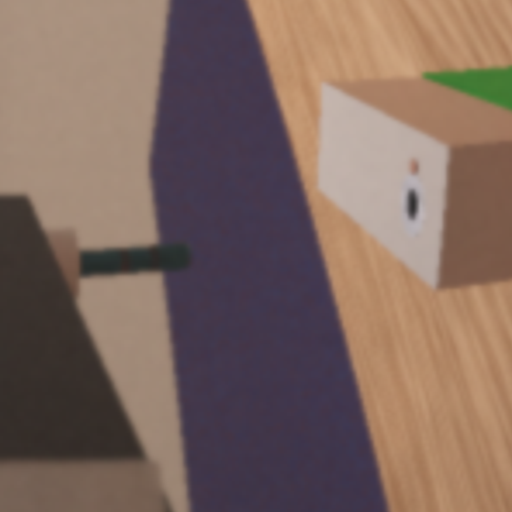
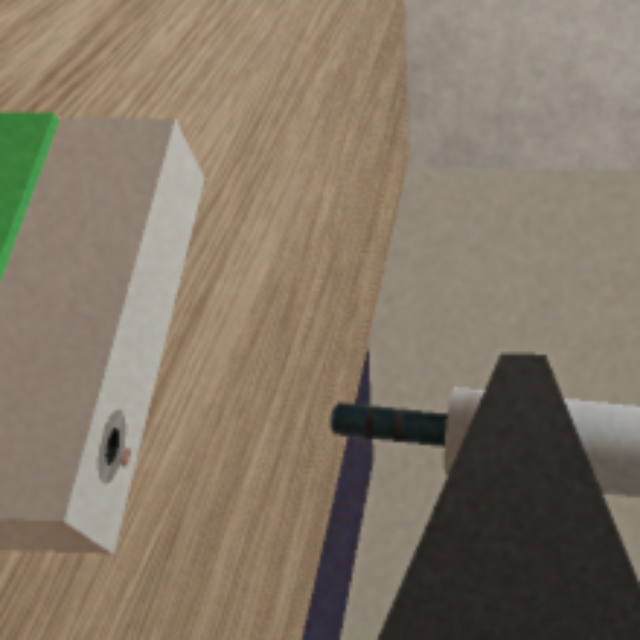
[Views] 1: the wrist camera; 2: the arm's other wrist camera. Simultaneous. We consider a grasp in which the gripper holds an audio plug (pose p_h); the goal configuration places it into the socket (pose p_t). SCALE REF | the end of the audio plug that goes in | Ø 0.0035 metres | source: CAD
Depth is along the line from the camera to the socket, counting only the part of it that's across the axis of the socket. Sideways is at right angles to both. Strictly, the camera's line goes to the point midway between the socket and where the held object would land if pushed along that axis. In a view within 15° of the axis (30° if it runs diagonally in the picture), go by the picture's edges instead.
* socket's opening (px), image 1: (412, 204)
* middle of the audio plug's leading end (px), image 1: (189, 255)
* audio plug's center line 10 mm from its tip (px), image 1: (108, 262)
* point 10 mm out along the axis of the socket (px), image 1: (336, 210)
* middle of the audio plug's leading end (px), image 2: (332, 417)
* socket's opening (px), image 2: (112, 446)
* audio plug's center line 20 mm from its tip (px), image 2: (502, 436)
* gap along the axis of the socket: 27.4 mm
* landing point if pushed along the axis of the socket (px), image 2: (103, 411)
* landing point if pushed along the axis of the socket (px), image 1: (402, 241)
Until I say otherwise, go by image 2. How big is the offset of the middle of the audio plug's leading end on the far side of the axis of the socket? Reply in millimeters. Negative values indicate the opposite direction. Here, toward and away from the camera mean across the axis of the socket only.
-4.7
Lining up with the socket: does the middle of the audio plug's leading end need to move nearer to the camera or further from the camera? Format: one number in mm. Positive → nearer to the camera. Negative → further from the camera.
-4.7
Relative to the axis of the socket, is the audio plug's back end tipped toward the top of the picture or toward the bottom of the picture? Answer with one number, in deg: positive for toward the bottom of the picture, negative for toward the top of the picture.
4
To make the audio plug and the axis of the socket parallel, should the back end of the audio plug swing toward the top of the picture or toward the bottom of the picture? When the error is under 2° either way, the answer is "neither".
up
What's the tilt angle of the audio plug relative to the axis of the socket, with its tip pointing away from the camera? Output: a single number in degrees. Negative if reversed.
3
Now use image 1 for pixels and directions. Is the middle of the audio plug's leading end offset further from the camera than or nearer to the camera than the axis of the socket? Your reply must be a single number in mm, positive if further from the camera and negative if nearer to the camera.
4.0
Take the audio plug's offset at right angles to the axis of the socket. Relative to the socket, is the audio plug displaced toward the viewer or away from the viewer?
Away from the viewer
